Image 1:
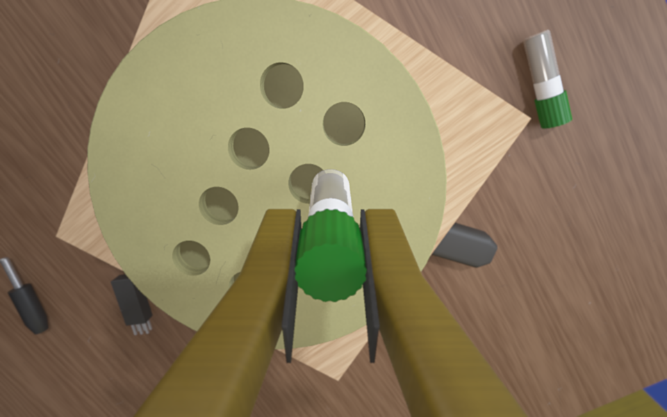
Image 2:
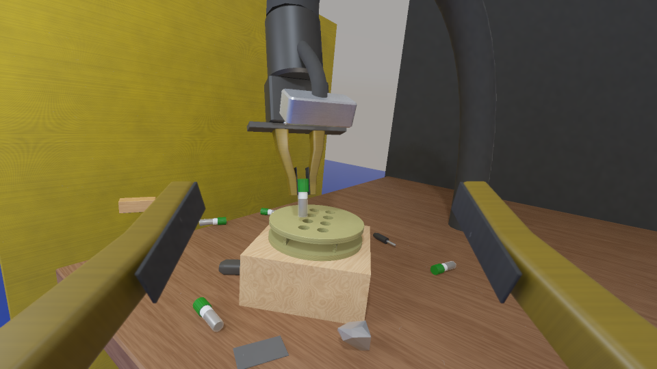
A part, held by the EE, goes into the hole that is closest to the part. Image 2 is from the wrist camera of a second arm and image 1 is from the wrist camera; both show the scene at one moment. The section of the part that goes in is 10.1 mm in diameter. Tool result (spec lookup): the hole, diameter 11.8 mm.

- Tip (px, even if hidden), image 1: (330, 185)
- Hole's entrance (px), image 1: (308, 184)
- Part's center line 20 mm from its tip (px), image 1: (330, 220)
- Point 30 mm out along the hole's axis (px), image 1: (297, 214)
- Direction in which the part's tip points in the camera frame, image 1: [0.00, -0.45, 0.89]
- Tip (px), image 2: (302, 216)
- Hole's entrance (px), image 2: (307, 221)
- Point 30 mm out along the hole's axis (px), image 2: (309, 194)
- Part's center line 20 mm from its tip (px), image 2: (302, 197)
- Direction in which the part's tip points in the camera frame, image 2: [0.00, 1.00, 0.08]
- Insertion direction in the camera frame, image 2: [-0.09, 0.97, 0.23]
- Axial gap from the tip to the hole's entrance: 0.6 cm
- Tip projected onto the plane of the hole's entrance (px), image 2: (302, 221)
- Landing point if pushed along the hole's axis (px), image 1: (331, 181)
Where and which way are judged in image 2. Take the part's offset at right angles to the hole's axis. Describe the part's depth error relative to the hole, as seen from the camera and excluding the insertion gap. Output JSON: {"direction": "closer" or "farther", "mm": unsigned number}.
{"direction": "closer", "mm": 3}
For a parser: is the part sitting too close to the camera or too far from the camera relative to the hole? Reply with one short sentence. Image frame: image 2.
It is too close to the camera.
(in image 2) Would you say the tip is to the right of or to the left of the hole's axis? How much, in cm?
0.6 cm left
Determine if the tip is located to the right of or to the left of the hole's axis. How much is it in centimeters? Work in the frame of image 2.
0.6 cm left
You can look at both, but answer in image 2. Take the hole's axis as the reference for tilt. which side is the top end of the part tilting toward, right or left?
left
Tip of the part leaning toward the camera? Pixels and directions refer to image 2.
Yes
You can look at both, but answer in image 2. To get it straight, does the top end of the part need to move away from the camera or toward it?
Toward
